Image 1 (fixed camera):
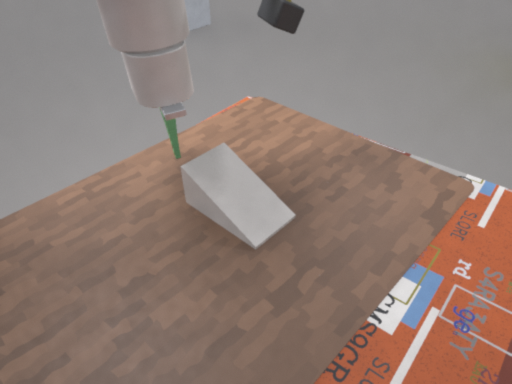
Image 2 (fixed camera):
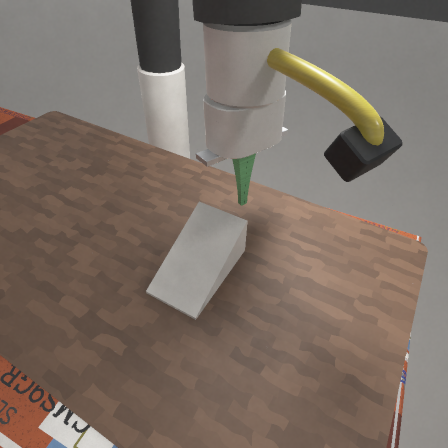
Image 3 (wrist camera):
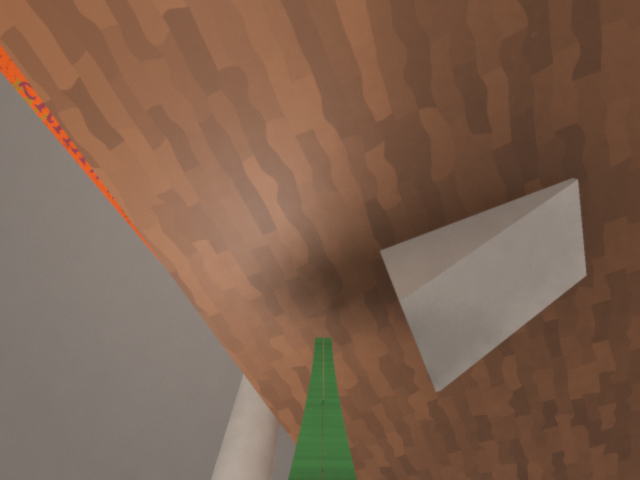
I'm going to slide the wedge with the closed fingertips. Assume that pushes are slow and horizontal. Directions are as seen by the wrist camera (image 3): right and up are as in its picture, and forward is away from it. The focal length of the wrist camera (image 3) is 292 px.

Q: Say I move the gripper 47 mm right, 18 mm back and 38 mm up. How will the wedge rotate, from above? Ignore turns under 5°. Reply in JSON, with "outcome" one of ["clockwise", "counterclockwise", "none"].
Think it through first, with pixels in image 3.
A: The push goes from (323, 340) to (430, 269).
In image 3, it goes mostly right.
The center of mass is at (468, 285). Projected to the push's height, it's at (473, 291).
The push's line passes above the center of mass.
Pushing right, above the center of mass, turns it clockwise.
Answer: {"outcome": "clockwise"}
